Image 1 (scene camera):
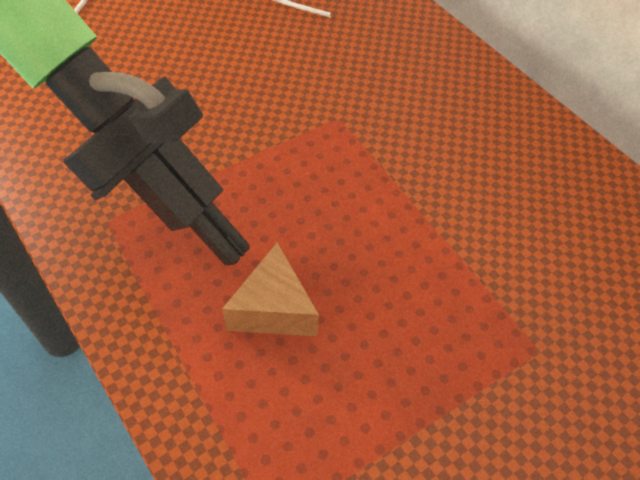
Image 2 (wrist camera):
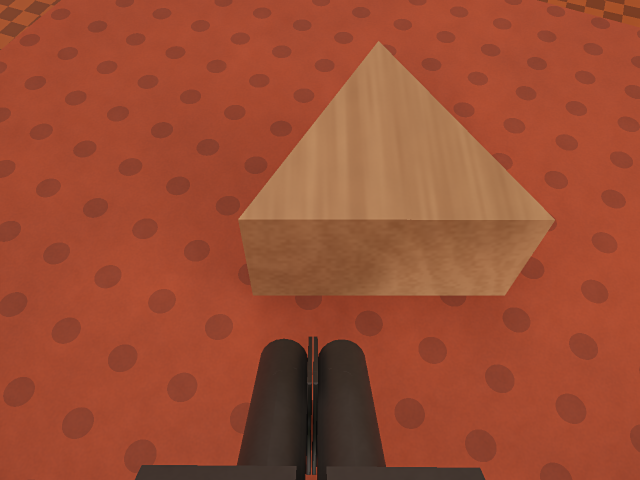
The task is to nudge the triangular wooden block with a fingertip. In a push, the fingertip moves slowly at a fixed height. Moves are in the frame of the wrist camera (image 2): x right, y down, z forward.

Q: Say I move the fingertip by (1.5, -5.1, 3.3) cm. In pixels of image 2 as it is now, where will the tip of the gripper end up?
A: (361, 181)

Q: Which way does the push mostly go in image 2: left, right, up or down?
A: up

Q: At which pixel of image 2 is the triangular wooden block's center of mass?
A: (381, 196)

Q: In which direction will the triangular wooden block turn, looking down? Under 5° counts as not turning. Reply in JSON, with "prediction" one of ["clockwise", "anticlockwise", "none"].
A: {"prediction": "clockwise"}
